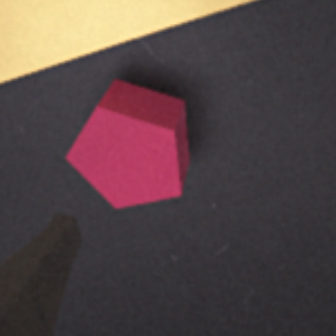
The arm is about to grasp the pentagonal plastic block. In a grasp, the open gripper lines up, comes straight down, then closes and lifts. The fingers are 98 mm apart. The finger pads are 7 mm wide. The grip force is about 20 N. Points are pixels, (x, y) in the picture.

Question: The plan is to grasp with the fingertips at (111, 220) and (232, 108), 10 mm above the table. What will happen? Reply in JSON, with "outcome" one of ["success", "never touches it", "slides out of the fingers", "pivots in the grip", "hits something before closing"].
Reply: {"outcome": "slides out of the fingers"}
